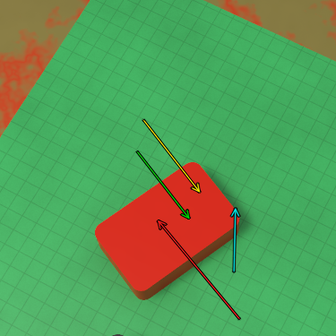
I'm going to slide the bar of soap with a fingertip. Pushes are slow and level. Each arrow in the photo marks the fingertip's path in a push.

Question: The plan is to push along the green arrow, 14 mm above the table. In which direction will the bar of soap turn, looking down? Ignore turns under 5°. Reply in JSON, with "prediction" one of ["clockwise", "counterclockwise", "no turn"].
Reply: {"prediction": "clockwise"}
